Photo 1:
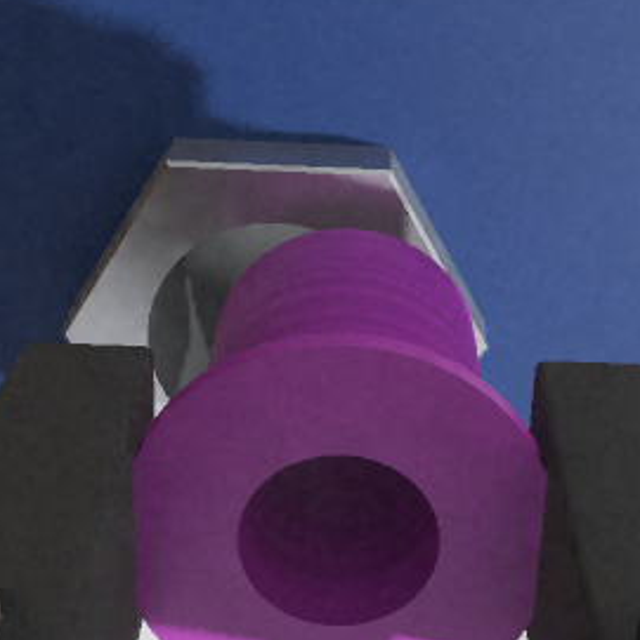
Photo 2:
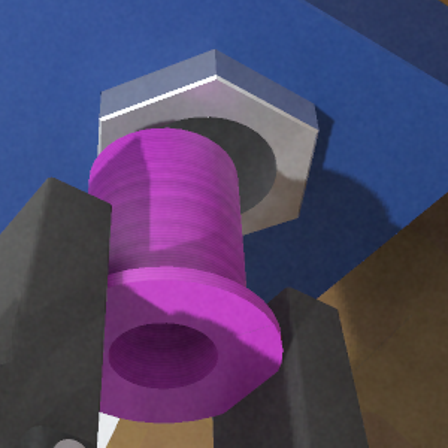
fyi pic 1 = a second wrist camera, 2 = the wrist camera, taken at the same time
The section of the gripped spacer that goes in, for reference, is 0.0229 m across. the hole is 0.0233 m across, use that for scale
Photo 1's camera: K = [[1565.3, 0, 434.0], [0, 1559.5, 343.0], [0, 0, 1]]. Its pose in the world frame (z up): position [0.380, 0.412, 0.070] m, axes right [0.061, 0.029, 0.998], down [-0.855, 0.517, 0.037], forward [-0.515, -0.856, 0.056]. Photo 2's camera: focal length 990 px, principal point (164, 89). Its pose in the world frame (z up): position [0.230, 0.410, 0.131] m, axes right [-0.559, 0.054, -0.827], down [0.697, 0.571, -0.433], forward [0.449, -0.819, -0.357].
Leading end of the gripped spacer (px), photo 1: (346, 348)
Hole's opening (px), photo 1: (275, 341)
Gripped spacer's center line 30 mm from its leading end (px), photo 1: (339, 530)
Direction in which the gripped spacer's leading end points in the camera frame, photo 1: [-0.03, -0.43, 0.90]
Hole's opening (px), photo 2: (203, 171)
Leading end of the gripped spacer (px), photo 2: (163, 183)
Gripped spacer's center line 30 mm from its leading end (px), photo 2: (163, 346)
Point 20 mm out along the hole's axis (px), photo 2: (207, 269)
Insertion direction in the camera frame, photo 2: [0.00, -0.64, 0.77]
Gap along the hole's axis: 0.0047 m
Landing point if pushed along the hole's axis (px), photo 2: (163, 162)
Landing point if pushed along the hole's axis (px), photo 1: (346, 326)
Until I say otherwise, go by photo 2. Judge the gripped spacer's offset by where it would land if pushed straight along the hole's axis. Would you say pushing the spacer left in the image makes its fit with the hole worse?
Yes
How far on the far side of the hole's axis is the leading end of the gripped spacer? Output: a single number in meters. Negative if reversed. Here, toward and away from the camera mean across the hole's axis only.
-0.0023
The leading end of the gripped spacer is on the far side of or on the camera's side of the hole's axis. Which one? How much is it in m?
Camera's side, 0.0023 m
